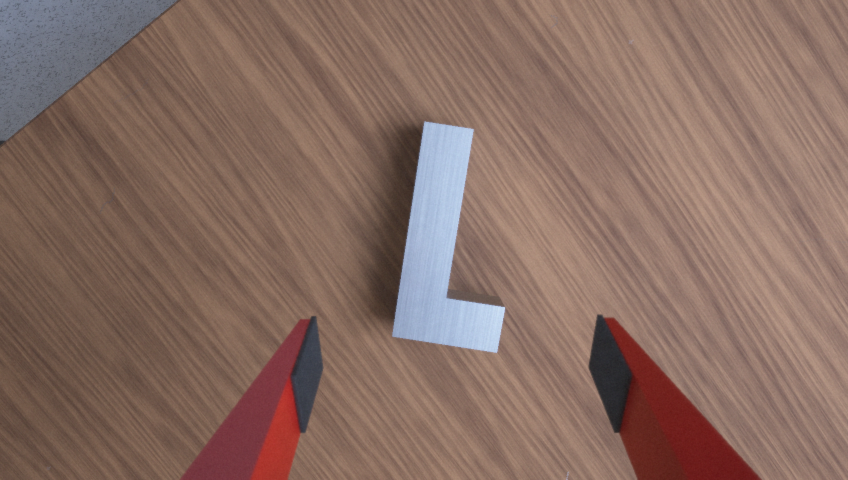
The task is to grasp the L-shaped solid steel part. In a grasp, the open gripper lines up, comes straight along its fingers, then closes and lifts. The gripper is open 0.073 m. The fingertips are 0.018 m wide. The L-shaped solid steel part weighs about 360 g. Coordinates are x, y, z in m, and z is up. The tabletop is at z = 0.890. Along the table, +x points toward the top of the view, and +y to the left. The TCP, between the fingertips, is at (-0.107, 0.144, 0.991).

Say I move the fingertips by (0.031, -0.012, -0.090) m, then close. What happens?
It's held firmly, and lifts cleanly.
